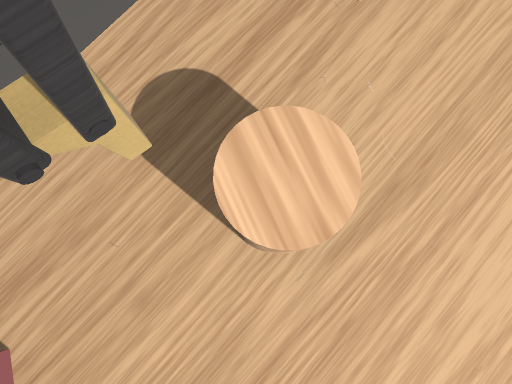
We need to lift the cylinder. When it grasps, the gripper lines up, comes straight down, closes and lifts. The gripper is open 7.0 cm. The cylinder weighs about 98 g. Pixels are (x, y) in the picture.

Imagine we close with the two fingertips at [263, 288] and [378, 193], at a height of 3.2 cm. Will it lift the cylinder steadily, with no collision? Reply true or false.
false
